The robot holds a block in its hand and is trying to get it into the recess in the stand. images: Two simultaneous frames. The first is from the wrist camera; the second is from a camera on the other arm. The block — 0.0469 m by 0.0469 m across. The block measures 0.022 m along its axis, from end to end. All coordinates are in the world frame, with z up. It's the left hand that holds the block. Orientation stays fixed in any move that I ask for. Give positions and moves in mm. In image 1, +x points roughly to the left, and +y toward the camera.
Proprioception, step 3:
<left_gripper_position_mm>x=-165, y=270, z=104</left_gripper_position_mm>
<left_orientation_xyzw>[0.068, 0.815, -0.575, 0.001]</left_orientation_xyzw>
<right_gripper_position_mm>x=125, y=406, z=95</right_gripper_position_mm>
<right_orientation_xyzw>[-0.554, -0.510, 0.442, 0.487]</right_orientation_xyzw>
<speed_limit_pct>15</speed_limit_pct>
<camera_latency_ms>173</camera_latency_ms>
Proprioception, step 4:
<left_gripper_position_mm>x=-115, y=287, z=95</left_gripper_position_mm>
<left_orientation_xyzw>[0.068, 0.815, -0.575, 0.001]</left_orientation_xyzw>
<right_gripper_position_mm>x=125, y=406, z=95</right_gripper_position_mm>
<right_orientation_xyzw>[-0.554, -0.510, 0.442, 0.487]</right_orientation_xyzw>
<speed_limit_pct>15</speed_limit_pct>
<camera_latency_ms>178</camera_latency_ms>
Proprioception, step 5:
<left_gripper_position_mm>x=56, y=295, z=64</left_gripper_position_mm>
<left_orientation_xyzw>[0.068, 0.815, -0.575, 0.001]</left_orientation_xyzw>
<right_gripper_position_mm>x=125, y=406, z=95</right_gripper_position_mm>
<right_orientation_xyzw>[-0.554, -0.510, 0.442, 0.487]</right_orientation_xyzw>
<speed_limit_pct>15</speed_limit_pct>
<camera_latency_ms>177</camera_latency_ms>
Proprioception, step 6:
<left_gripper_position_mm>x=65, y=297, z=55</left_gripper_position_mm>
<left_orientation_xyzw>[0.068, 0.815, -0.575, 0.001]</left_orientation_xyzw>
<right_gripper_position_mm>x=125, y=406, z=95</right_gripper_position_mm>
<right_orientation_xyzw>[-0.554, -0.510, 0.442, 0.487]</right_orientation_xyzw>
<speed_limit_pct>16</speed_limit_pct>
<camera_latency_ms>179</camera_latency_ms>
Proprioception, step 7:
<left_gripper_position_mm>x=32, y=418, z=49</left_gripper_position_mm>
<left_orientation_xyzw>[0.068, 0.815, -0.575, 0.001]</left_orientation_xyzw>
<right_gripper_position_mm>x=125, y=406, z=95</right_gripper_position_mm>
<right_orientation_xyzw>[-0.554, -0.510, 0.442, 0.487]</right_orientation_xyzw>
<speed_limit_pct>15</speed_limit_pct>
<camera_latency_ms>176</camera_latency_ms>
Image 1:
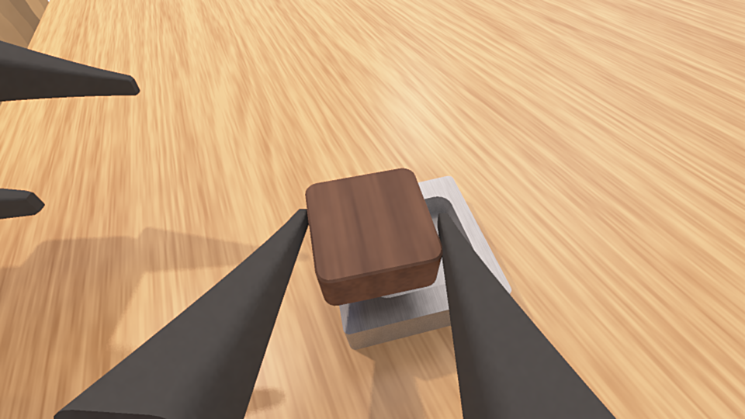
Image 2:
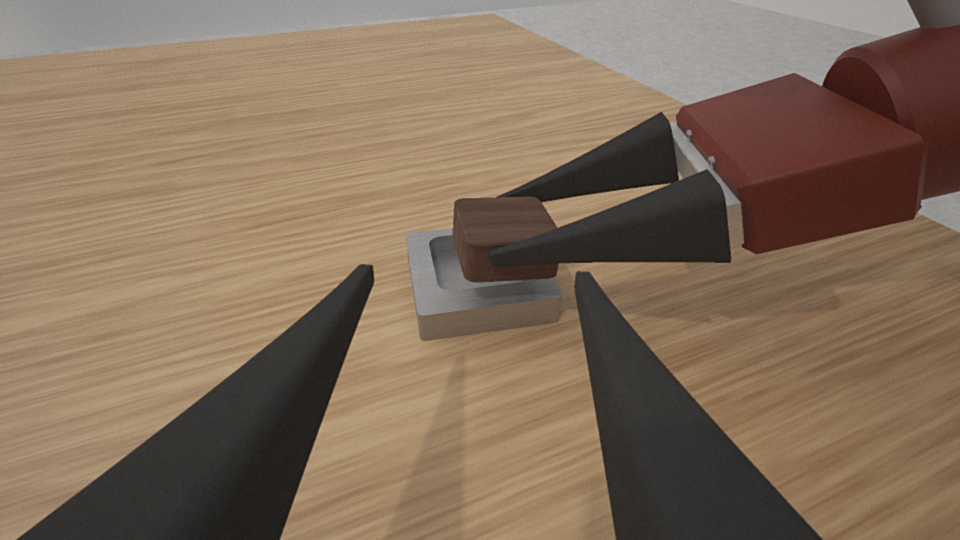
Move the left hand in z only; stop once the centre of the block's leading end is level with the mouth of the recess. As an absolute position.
x=32, y=418, z=33
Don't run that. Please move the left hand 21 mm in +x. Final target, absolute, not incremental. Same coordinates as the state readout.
x=53, y=418, z=49
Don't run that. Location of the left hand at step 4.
x=-115, y=287, z=95
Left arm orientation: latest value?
[0.068, 0.815, -0.575, 0.001]
